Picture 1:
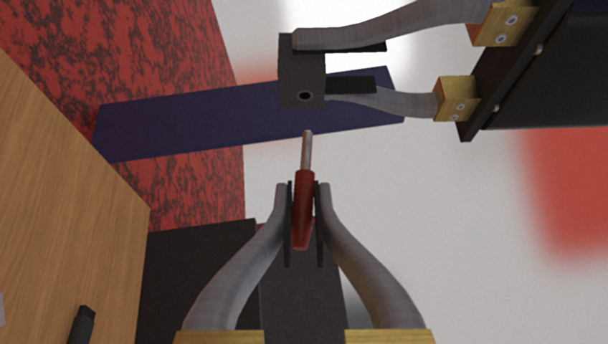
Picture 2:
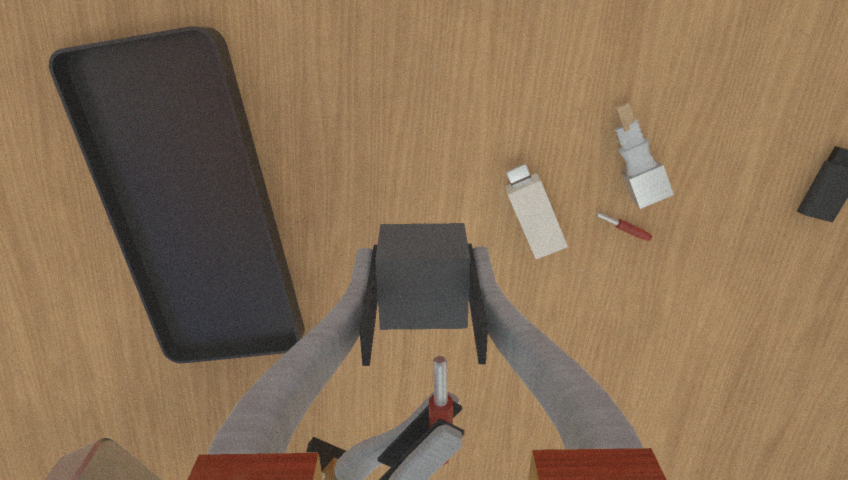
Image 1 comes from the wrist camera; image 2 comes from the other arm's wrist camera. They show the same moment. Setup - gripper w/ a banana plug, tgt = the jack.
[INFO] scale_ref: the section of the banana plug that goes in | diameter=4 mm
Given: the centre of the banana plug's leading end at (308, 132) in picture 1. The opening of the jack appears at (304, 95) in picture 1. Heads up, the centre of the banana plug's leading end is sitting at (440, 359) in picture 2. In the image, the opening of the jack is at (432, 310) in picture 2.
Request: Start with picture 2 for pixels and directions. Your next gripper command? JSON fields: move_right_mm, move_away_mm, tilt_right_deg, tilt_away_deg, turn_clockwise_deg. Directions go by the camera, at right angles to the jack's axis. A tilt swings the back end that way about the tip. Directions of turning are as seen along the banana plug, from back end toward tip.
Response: {"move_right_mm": -2.1, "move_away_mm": 1.0, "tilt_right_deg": -1, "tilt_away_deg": -4, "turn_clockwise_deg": 0}
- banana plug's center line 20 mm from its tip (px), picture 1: (304, 178)
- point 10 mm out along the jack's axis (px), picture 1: (305, 115)
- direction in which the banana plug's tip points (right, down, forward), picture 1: [0.06, -0.89, 0.45]
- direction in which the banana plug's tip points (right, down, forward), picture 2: [-0.03, -0.84, -0.55]
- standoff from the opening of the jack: 16 mm
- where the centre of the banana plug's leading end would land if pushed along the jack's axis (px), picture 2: (440, 312)
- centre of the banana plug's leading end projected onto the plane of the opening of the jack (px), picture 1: (307, 99)
